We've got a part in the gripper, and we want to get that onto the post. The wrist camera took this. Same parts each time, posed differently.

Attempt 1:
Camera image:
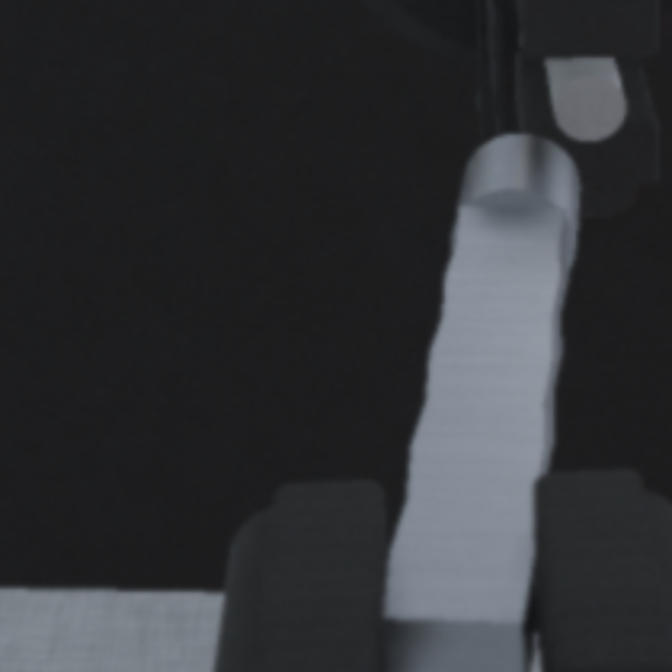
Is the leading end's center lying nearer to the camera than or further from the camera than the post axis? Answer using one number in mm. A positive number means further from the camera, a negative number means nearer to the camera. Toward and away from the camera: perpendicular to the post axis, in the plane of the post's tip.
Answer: 4.4

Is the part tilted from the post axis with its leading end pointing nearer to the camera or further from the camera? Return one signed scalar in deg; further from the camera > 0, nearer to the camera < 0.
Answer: -1

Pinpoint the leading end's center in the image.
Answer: x=522, y=185

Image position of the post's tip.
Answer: x=590, y=108

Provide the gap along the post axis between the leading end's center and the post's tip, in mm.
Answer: 6.5 mm

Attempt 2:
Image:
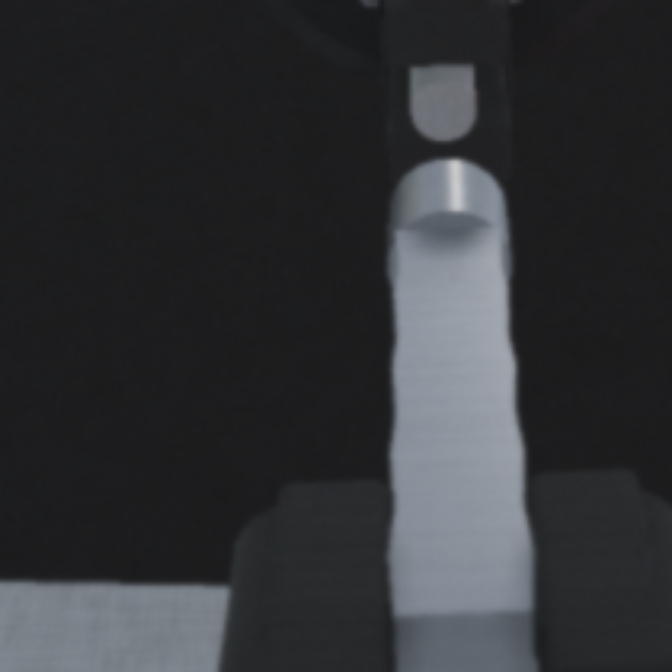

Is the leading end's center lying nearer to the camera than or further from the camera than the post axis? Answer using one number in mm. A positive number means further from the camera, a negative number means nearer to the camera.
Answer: 0.0

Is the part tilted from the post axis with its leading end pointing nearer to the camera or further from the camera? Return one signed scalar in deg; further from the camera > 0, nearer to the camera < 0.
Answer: 0

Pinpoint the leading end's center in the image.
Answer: x=447, y=211

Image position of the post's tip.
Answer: x=443, y=111

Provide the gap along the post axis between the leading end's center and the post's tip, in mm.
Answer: 27.3 mm

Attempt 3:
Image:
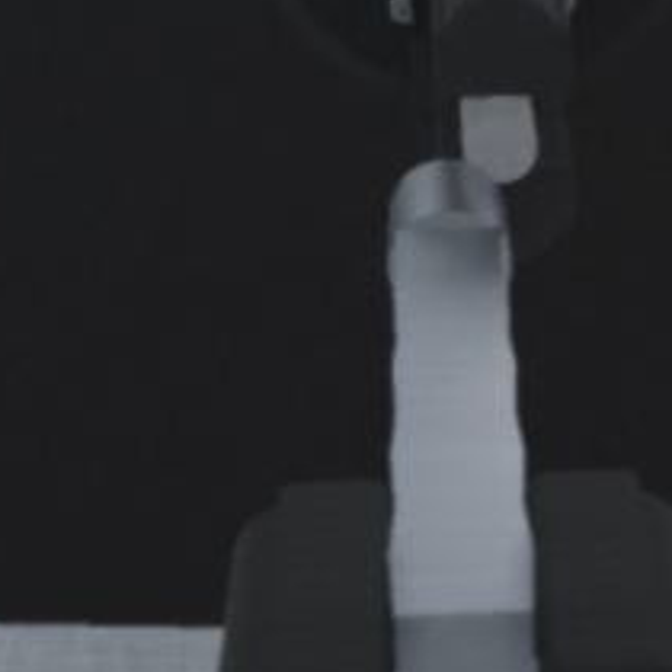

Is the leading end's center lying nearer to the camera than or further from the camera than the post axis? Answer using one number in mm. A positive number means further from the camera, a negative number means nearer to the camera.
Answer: 6.5

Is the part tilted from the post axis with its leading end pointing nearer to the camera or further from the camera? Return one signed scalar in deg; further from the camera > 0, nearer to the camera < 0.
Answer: 0

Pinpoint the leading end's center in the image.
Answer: x=447, y=211

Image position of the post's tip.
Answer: x=500, y=149

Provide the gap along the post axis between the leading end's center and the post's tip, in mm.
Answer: 0.1 mm

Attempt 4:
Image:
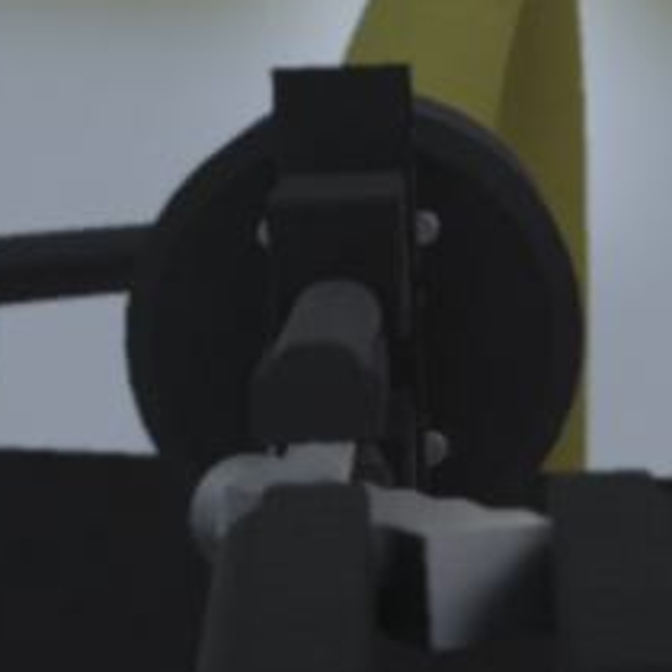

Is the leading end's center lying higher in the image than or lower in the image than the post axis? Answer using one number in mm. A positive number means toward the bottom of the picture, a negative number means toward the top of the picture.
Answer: -0.1

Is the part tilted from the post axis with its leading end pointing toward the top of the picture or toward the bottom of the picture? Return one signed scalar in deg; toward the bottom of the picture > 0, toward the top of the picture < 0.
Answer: 9

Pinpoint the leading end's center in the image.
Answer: x=247, y=514

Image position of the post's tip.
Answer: x=310, y=488

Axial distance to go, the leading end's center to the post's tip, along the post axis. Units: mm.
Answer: Hard to tell when looking along the axis: about 3 to 26 mm. A side view would help.

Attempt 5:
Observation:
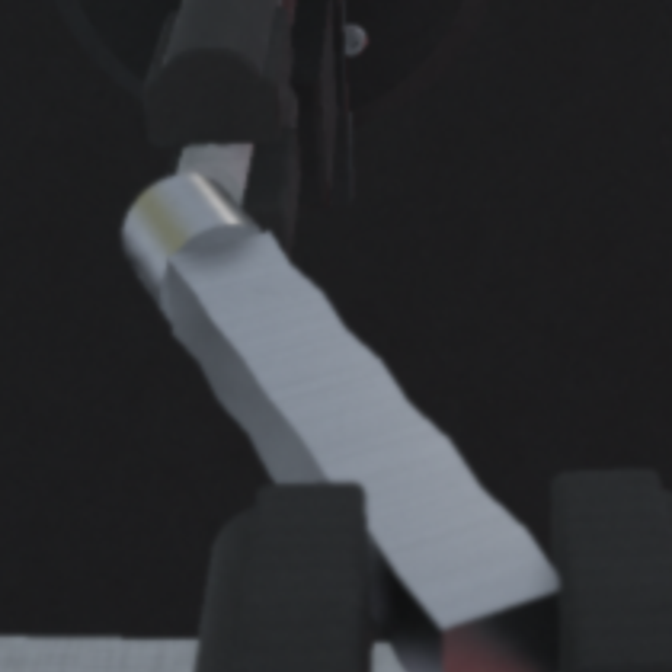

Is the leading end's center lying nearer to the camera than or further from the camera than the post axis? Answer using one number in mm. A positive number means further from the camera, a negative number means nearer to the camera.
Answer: -2.6

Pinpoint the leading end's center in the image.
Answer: x=179, y=228

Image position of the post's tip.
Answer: x=206, y=196

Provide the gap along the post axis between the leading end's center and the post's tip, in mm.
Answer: 14.2 mm

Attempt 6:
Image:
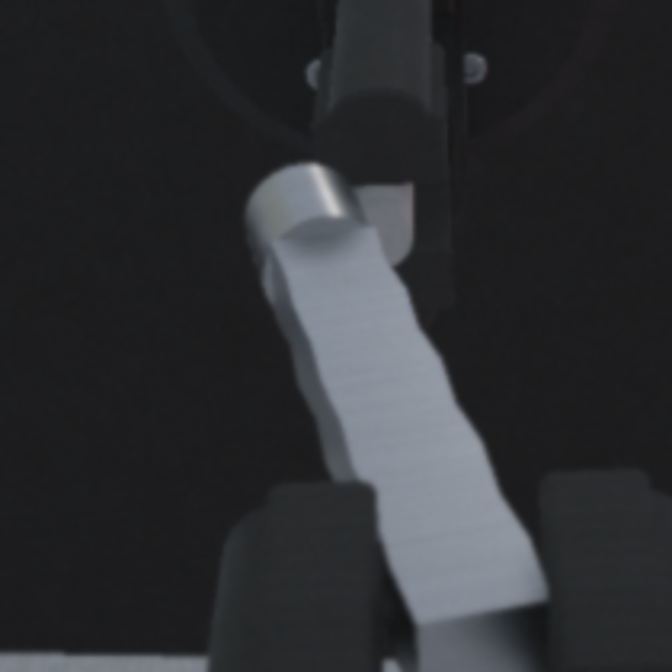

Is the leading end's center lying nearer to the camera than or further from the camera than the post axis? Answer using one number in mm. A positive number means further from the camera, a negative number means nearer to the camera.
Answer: -5.4

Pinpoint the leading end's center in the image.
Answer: x=302, y=217

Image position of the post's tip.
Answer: x=377, y=237

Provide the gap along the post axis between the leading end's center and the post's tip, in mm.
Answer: 7.5 mm

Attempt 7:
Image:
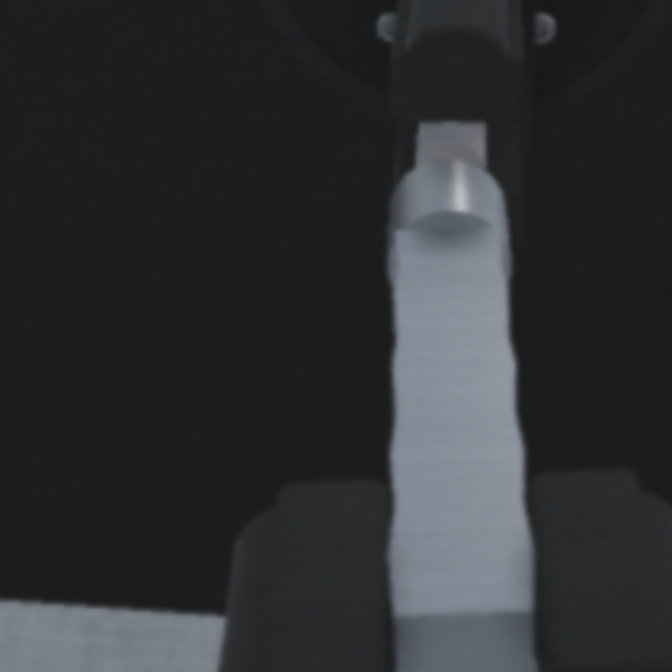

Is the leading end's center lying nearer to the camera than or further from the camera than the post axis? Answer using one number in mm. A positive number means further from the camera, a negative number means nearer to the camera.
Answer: 0.0

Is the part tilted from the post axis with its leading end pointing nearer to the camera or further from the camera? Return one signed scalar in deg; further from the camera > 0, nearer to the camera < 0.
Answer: 0

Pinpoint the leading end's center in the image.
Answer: x=447, y=211

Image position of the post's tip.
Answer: x=449, y=172

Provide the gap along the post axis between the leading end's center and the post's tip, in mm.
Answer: 9.8 mm
